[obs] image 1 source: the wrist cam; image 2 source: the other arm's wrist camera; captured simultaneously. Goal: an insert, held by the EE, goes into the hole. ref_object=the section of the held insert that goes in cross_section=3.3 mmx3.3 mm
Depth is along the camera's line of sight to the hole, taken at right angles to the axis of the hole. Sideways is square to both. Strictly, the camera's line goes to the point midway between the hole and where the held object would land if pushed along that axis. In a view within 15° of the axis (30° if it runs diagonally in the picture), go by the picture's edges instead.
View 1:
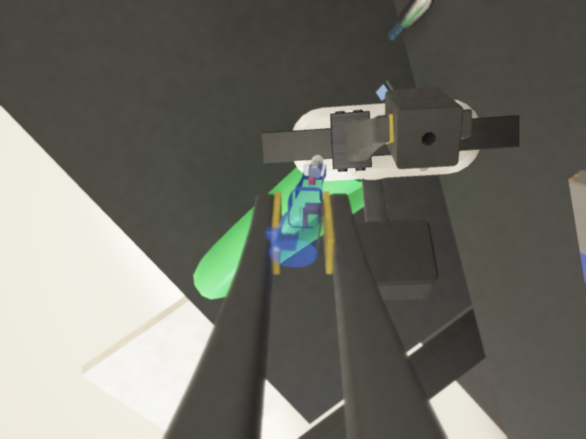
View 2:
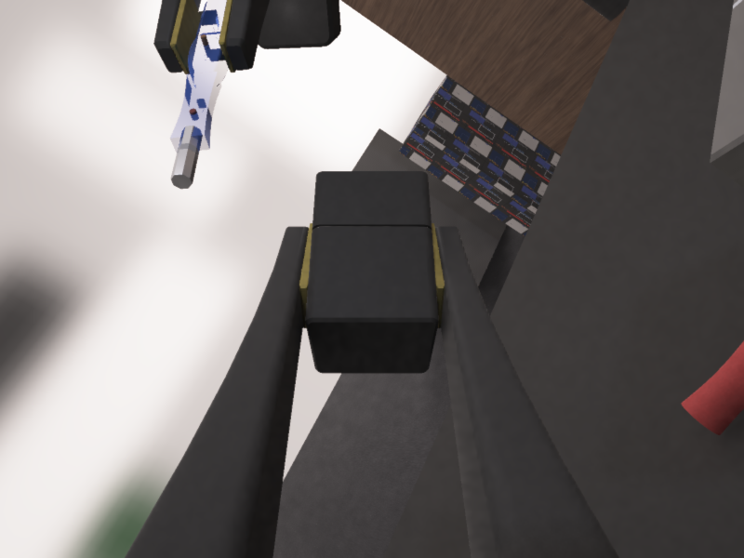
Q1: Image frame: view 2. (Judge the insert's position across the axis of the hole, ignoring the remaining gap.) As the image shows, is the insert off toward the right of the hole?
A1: No

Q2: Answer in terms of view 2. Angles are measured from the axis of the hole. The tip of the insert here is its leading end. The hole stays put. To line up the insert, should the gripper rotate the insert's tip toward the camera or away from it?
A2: Rotate the tip 6.4° away from the camera.

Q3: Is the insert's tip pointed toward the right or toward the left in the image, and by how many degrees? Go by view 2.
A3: Toward the right, 2.1°
